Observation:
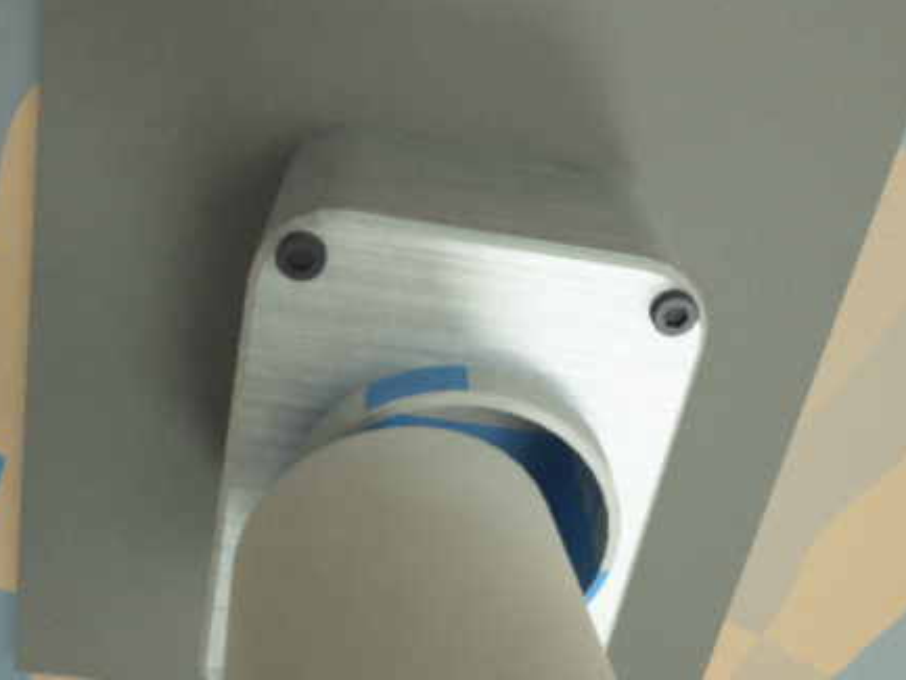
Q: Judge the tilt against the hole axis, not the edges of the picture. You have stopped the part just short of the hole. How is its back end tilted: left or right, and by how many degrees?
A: Right, 7°
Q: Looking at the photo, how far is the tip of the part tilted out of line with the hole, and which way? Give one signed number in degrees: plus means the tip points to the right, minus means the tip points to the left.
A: -7°
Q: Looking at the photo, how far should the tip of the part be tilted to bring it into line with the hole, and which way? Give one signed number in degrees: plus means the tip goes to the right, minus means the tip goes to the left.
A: 7°
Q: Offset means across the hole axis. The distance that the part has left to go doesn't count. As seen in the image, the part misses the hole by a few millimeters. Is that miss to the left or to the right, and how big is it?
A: To the left, 6.4 mm
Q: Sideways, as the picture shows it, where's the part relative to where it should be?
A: Too far left
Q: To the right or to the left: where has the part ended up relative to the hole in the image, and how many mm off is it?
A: To the left, 6.4 mm
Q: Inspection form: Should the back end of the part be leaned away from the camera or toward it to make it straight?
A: The back end should be leaned 2° away from the camera.
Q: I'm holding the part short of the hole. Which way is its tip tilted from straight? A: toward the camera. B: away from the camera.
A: B
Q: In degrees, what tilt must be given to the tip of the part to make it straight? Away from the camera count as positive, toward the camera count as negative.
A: -2°
